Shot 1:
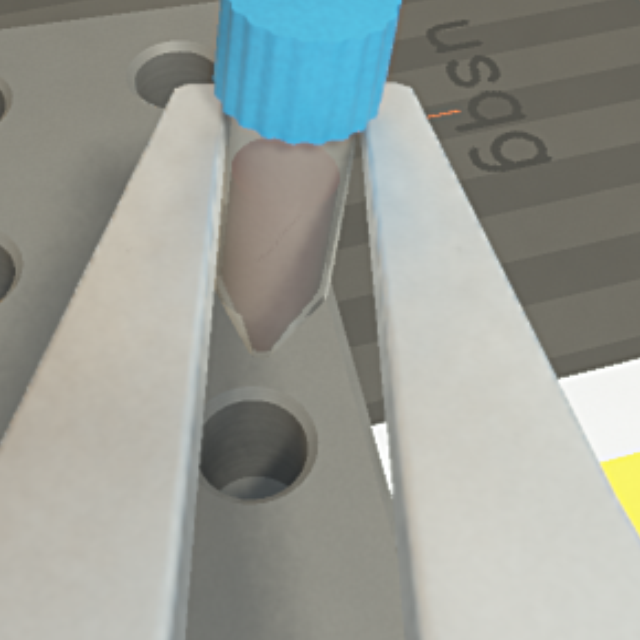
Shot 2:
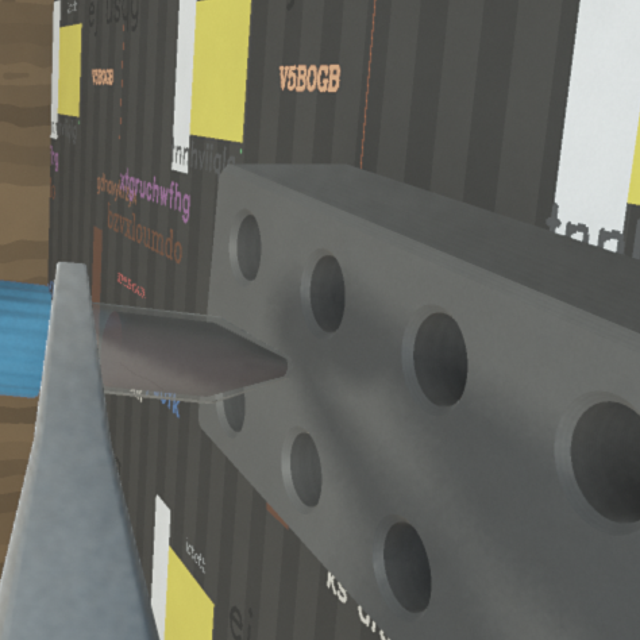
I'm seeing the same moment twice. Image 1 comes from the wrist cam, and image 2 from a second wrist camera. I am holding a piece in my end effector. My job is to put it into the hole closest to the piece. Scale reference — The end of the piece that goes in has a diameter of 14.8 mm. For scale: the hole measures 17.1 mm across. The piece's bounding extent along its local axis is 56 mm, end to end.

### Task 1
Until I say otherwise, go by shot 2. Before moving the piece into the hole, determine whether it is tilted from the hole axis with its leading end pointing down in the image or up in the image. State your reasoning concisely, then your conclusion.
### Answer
Leading end at (287, 367)
30 mm back along its center line: (118, 349)
If it were straight, that would be at (118, 374)
The difference has a component of 25.0 px up in the image
At about 6.06 px/mm, that's 25.0 / 6.06 = 4.1 mm
Its rear end leans asin(4.1 / 30) = 8° that way, so its leading end points down in the image
Final answer: down
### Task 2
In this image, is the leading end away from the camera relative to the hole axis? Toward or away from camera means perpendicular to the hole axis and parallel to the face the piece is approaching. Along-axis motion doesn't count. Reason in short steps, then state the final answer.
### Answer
Shot 2: leading end at (287, 367), hole at (432, 360)
Shot 1: leading end at (260, 347), hole at (251, 442)
Let g be the gap along the axis, d the offset away from shot 2's camera, and s the offset downward in shot 2
s ≈ 0.3 mm
In shot 2 it looks 22.9 mm out along the axis: 0.84 g + 0.54 d = 22.9
In shot 1 it looks 1.8 mm across the axis (right is positive): -0.49 d - 0.87 s = 1.8
Solving: g = 30.0 mm, d = -4.2 mm
Final answer: no
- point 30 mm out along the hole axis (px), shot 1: (245, 323)
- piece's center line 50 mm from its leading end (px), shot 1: (304, 40)
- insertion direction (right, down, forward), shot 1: [0.01, 0.71, 0.71]
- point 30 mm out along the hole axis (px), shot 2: (277, 366)
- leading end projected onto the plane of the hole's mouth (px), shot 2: (447, 361)
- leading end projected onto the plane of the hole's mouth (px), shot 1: (265, 465)
